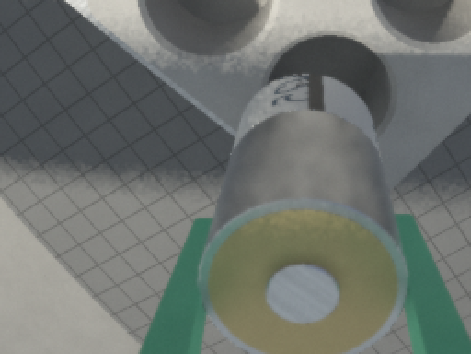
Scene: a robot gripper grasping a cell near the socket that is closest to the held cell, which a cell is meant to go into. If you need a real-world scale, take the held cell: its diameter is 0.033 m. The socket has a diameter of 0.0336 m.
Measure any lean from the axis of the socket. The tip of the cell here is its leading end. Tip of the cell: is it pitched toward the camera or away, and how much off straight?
Away, 4°

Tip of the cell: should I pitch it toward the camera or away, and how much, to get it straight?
Toward, 4°

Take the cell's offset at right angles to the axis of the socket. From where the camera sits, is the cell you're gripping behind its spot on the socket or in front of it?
Behind

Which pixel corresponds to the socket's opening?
x=329, y=97

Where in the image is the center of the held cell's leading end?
x=306, y=138

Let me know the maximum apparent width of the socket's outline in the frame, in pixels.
126

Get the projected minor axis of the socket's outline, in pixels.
115

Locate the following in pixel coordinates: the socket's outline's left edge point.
x=266, y=101

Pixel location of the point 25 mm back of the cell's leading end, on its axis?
x=305, y=186

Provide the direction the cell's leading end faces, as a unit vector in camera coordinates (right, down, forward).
[0.01, -0.27, 0.96]

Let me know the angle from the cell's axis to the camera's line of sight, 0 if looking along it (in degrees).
23

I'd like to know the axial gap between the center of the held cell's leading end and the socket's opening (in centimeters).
1.8

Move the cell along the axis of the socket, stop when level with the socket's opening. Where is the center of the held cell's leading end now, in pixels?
x=305, y=107
